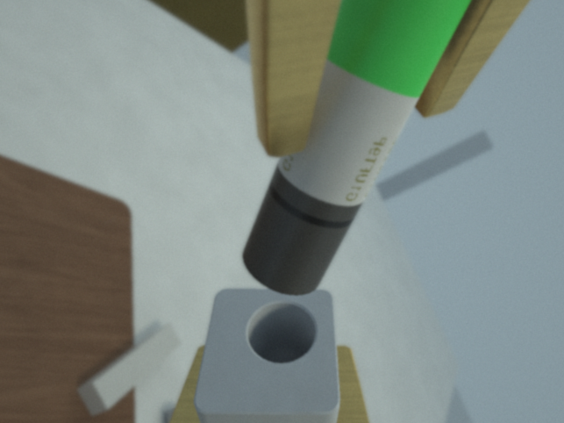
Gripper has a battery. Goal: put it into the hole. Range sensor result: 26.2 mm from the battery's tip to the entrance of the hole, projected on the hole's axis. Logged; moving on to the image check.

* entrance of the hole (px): [281, 330]
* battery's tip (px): [281, 265]
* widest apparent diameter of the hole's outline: 68 px
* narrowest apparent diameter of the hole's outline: 60 px
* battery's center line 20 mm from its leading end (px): [327, 167]
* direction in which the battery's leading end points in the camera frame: [-0.37, 0.81, 0.46]
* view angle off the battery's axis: 53°
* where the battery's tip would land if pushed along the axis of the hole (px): [283, 347]
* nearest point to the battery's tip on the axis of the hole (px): [279, 247]
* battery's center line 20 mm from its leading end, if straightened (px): [279, 171]
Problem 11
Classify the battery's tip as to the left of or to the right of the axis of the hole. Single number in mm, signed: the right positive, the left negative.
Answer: 0.3
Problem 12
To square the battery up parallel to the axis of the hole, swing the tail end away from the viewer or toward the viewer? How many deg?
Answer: 9° toward
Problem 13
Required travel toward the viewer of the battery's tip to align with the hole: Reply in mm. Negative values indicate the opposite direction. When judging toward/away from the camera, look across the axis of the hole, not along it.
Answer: -4.3
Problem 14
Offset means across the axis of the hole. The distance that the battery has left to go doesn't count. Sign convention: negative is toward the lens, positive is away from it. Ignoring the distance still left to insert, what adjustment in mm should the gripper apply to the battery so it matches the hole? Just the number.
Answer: 4.3
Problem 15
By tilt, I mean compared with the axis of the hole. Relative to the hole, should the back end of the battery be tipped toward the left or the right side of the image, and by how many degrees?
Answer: Toward the left side, 21 degrees
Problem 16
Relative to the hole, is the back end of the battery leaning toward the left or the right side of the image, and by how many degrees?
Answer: Toward the right side, 21 degrees
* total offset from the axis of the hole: 4.3 mm
